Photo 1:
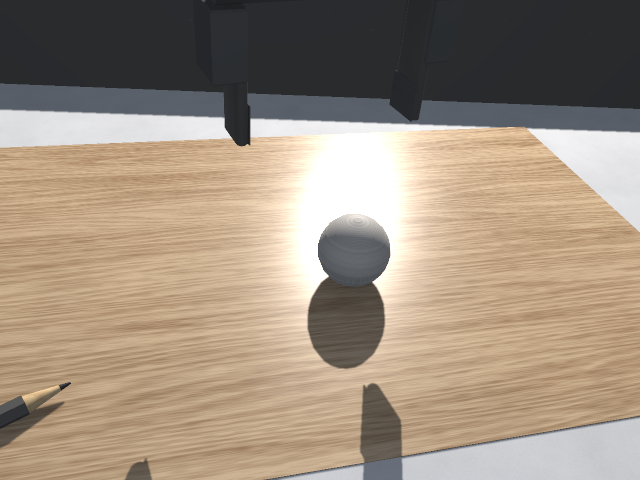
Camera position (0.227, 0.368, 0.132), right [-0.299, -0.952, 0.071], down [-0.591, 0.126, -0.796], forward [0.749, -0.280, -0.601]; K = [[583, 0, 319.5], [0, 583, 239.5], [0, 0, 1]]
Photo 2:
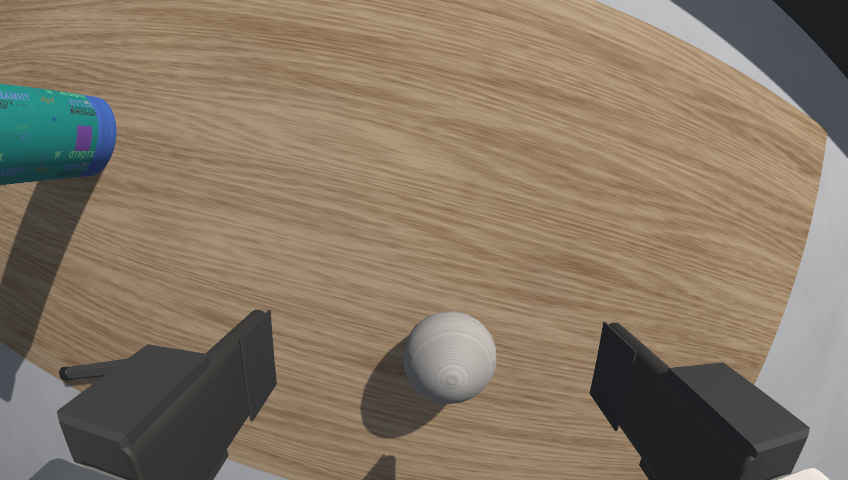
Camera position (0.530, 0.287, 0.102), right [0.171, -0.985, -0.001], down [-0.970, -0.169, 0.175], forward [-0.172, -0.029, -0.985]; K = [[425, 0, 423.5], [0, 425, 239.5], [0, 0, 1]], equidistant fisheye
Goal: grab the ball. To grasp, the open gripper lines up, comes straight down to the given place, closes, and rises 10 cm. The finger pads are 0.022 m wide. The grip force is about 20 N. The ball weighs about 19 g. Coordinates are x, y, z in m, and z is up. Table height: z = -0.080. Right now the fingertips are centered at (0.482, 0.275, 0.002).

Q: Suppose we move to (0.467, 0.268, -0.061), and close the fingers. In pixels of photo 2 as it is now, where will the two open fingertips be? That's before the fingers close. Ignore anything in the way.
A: (338, 323) and (547, 330)

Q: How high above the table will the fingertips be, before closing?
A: 0.019 m

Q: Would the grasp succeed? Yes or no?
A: Yes
